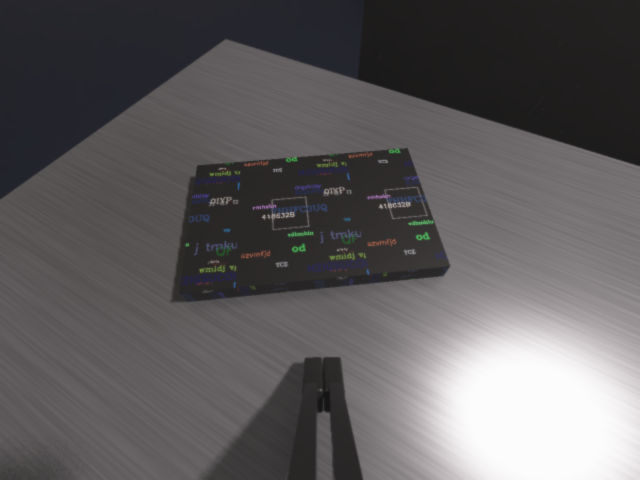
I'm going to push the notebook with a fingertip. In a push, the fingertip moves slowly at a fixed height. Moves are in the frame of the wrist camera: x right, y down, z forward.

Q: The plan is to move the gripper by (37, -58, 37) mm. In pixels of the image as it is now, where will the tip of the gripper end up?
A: (387, 238)

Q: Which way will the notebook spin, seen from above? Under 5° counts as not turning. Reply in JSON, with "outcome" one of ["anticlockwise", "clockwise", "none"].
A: {"outcome": "anticlockwise"}
